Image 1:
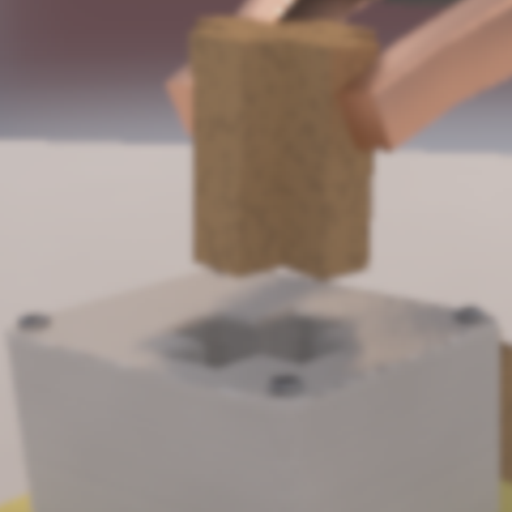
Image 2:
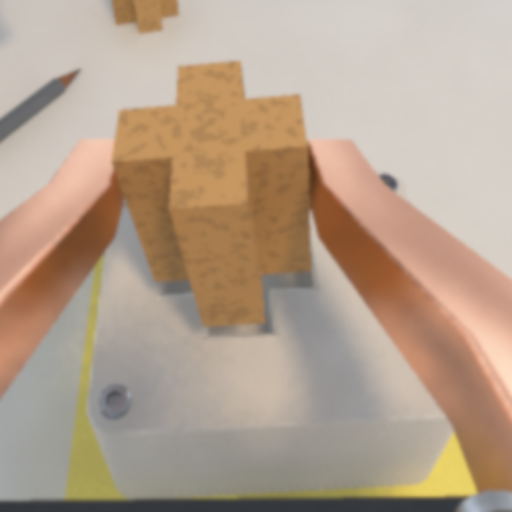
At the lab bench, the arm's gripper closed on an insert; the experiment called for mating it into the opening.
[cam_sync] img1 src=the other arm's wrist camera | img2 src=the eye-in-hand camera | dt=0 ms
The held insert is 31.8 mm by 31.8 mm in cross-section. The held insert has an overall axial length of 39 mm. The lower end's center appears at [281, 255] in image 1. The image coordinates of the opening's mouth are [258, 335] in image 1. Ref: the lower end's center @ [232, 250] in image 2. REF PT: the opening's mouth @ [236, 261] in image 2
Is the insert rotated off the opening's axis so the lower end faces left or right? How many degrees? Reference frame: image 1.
Left, 5 deg

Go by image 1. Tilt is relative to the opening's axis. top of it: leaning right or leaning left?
right

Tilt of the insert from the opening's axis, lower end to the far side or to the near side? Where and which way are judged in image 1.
Far side

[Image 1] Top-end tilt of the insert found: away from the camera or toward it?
The top end is tilted 3° toward the camera.

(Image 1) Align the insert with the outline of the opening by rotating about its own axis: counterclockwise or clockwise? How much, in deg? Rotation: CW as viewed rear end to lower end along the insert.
Counterclockwise, 2 deg

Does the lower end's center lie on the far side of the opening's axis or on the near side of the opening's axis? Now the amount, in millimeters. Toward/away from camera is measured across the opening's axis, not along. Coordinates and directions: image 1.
Far side, 3.6 mm

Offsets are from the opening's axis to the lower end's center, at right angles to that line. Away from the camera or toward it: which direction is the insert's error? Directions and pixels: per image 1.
Away from the camera.
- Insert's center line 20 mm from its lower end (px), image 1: [284, 142]
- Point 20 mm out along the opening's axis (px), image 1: [250, 225]
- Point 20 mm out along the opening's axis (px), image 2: [235, 207]
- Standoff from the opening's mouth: 13.6 mm
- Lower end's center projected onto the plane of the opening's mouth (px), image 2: [232, 285]
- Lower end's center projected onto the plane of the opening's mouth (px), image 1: [286, 328]

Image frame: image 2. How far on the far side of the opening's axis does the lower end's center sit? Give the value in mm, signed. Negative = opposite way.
-6.3

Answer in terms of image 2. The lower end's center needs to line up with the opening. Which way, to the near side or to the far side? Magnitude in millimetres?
Far side, 6.3 mm
